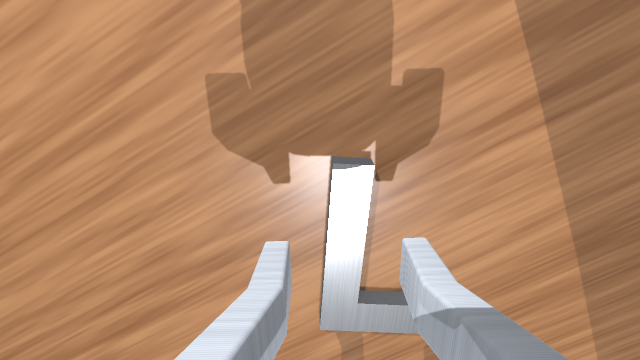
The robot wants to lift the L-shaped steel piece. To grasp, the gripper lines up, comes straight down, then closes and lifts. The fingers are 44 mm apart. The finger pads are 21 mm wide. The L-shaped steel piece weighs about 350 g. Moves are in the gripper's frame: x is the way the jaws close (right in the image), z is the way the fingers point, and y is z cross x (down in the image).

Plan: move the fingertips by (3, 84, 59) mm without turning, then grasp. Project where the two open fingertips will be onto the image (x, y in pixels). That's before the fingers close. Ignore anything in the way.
(308, 321) and (376, 319)

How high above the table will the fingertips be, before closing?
5 mm

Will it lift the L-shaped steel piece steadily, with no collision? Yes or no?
No
